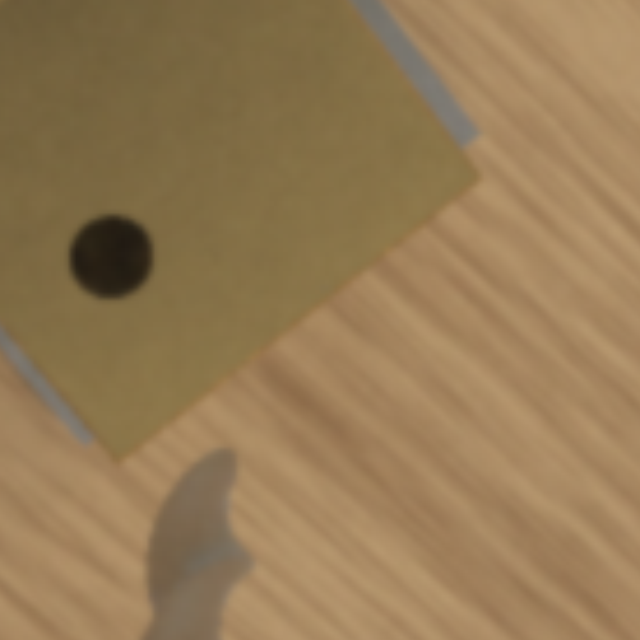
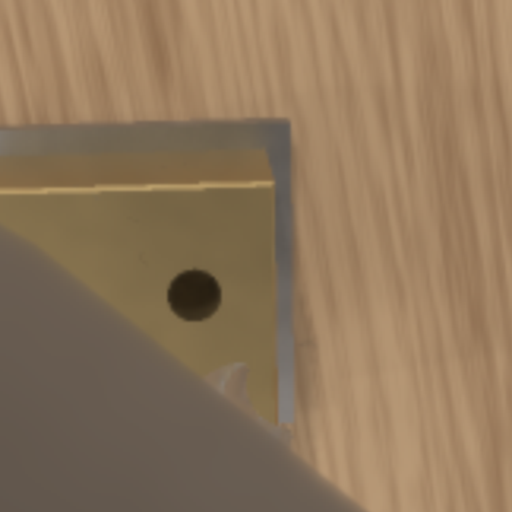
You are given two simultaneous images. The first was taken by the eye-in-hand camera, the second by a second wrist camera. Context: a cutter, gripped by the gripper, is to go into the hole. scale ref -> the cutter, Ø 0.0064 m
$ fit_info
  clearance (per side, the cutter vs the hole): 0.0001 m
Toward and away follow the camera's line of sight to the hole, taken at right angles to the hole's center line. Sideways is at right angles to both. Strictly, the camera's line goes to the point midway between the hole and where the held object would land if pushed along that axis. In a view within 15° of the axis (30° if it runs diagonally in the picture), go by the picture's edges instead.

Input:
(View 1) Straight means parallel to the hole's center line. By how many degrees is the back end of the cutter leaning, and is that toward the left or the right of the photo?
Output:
12°, toward the left.

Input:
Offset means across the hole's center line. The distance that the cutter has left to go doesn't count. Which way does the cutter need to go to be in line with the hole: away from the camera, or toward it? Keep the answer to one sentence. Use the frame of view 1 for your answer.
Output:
It needs to go toward the camera.
